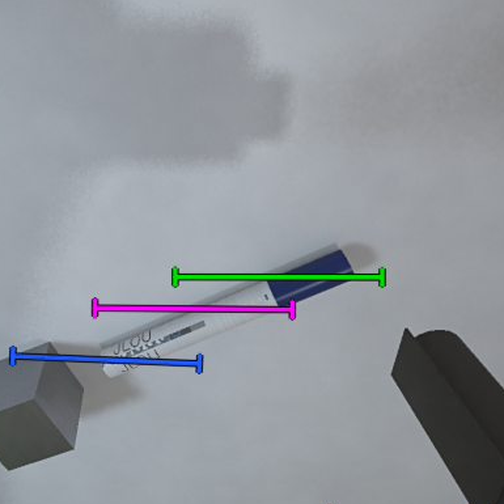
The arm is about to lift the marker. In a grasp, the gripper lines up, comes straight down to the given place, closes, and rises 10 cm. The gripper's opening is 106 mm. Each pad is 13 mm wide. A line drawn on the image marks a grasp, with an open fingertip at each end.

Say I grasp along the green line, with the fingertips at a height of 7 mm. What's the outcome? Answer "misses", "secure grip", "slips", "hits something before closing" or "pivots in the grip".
secure grip
